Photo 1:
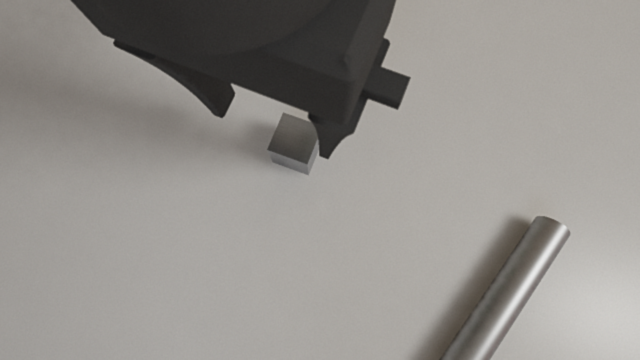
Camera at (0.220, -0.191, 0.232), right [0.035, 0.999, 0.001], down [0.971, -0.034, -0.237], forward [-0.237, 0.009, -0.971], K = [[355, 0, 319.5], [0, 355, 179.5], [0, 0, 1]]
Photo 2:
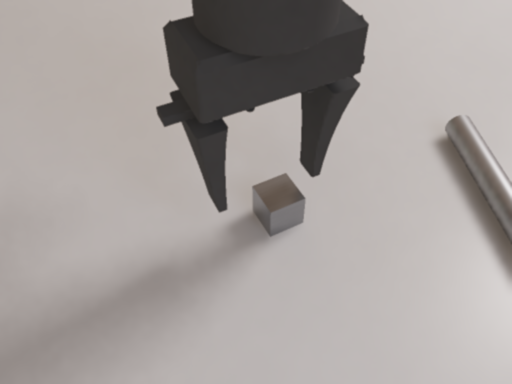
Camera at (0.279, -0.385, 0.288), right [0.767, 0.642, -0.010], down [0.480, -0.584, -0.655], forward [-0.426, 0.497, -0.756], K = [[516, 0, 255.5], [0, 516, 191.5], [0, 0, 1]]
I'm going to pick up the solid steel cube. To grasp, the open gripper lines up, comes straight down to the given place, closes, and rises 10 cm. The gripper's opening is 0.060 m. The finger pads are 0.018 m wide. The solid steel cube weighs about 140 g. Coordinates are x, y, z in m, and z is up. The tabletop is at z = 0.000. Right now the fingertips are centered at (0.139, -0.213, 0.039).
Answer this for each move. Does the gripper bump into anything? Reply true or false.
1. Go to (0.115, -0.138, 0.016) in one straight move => false
